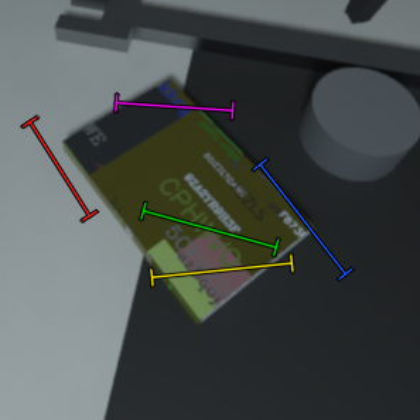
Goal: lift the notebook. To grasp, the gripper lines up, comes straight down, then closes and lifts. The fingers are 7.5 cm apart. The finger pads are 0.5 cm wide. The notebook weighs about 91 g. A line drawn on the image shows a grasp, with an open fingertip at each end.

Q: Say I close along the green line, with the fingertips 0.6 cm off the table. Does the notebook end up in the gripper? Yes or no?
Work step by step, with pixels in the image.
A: Open fingertips: (143, 210) and (276, 247)
Way in: a finger hits the notebook at (280, 240).
Answer: No
